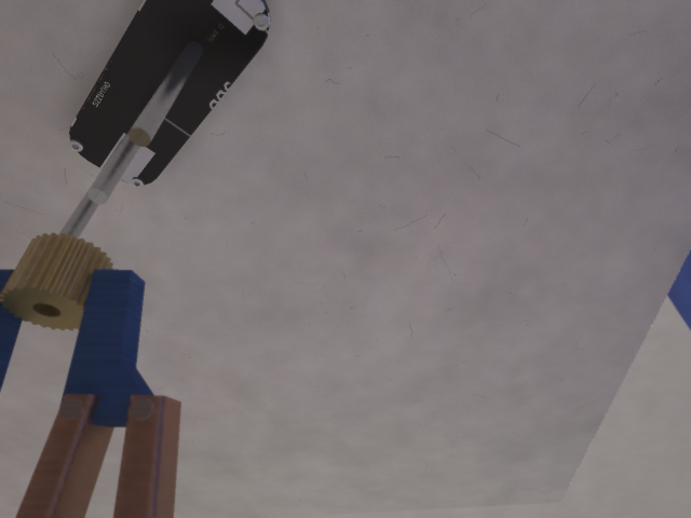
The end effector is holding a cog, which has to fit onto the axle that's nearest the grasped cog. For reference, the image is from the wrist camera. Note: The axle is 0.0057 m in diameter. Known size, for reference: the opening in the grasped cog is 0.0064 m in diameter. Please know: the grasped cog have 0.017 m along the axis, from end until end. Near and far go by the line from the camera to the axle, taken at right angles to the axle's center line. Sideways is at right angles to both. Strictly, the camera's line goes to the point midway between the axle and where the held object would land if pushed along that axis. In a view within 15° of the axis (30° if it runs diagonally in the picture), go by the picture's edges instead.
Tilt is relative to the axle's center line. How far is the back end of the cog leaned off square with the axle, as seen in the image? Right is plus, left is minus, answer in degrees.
4°
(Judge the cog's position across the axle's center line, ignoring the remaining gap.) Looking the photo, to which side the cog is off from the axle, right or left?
Right
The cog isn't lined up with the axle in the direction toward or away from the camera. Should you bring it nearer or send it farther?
Nearer
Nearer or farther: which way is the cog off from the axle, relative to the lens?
Farther
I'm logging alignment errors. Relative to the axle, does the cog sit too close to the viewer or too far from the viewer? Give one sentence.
It sits too far from the viewer.
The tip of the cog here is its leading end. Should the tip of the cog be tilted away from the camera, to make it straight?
Yes
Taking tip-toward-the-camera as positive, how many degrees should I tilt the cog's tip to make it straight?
-5 degrees
